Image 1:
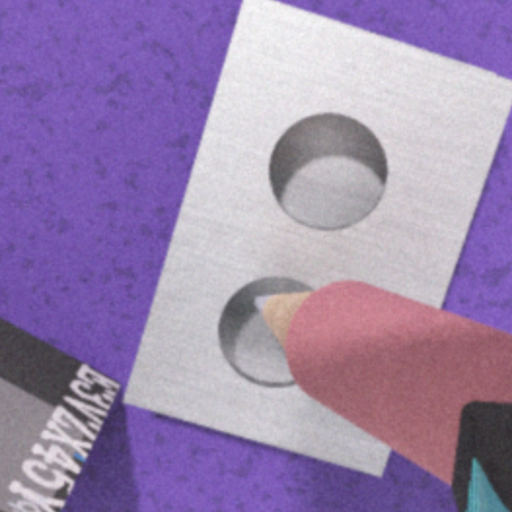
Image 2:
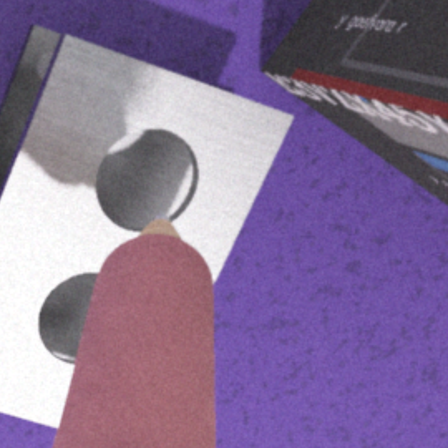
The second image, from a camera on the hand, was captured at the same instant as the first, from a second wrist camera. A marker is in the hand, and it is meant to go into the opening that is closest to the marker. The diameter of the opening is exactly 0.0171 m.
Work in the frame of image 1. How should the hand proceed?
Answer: Swing the marker's back end 20 degrees left and 7 degrees away from the camera, pivoting on its leading end. Shift the marker 2.9 mm right and 5.1 mm away from the camera. Then slide it straight in.
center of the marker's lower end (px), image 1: (259, 301)
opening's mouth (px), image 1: (276, 332)
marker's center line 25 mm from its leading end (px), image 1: (325, 333)
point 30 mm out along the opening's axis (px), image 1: (270, 400)
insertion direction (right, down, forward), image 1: [-0.04, -0.21, 0.98]
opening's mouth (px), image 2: (147, 181)
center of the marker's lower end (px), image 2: (162, 217)
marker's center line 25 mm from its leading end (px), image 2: (155, 271)
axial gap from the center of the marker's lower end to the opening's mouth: 2.6 mm
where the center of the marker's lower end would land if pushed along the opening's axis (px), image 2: (156, 213)
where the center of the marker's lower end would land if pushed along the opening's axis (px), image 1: (260, 297)
